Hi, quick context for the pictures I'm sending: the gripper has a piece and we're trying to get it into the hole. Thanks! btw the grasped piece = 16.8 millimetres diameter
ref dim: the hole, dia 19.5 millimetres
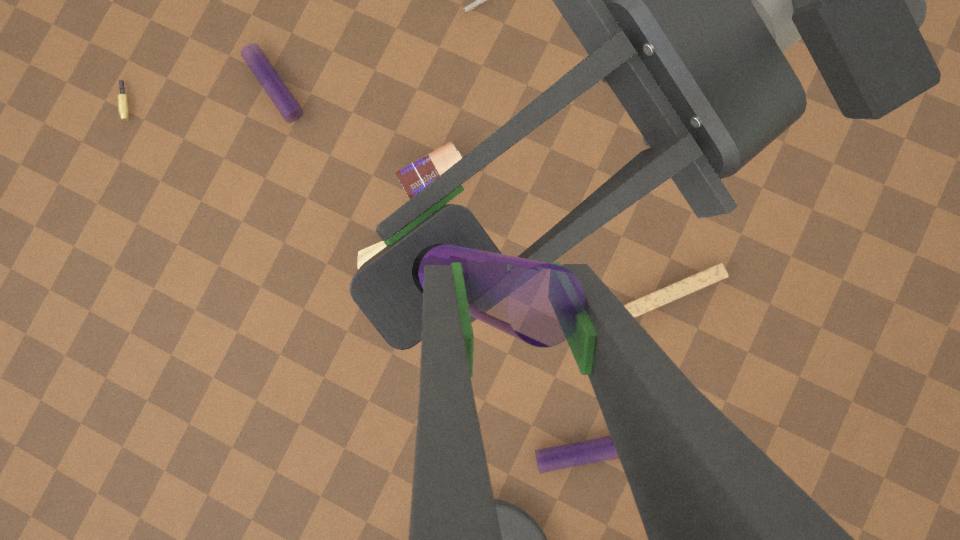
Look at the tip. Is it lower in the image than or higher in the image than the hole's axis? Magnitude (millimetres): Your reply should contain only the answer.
Higher, 3.1 mm
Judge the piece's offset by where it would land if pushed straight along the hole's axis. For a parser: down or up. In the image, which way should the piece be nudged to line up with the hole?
down
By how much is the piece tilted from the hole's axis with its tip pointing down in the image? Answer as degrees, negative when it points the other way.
1
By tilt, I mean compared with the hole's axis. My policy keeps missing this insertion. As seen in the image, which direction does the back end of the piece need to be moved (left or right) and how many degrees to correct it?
Left, 13 degrees
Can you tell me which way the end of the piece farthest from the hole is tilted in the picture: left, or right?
Right
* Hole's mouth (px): (440, 271)
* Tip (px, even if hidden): (445, 272)
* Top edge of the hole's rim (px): (440, 243)
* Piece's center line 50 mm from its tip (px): (507, 292)
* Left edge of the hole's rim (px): (412, 272)
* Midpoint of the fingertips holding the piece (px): (505, 279)
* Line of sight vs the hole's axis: 7°
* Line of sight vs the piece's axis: 18°
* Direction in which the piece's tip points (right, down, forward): [-0.34, -0.09, 0.94]
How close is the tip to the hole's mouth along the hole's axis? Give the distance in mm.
Can't tell exactly when looking along the axis: probably 24 to 48 mm. A side view would settle it.
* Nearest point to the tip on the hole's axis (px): (445, 282)
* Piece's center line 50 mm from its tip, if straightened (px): (457, 296)
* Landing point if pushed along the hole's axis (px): (440, 262)
